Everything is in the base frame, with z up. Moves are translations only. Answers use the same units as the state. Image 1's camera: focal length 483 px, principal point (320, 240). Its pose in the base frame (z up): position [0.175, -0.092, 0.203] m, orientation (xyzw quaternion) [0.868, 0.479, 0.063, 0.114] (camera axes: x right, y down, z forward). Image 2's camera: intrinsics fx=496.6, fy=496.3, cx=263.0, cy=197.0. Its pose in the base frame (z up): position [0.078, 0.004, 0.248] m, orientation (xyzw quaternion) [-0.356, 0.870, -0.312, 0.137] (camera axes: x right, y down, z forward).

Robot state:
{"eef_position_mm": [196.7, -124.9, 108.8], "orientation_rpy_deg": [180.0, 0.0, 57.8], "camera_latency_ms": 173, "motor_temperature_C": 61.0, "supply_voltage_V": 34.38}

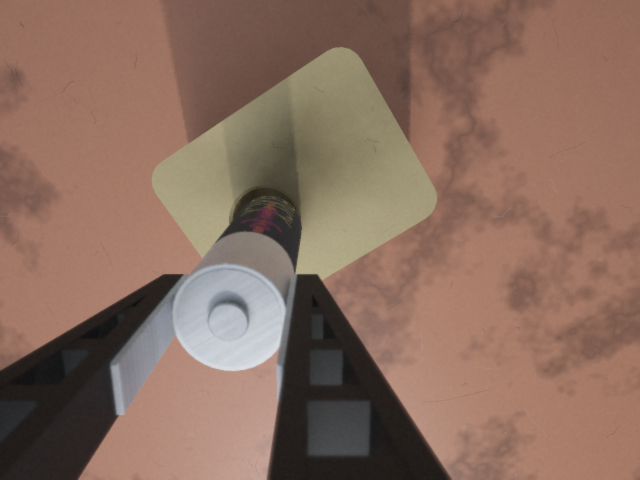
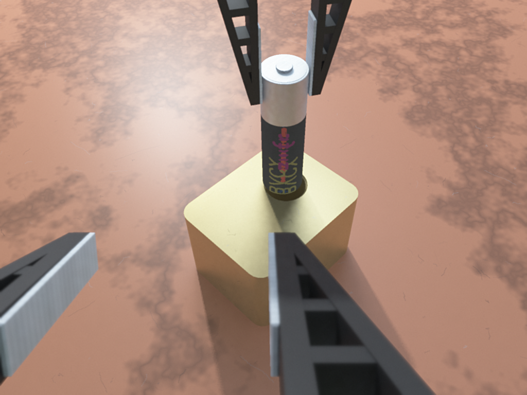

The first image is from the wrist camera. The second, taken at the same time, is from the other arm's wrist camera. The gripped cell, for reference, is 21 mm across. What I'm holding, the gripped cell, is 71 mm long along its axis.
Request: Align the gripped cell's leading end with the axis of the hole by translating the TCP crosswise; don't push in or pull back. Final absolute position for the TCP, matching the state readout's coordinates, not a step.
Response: [194.5, -125.2, 108.8]
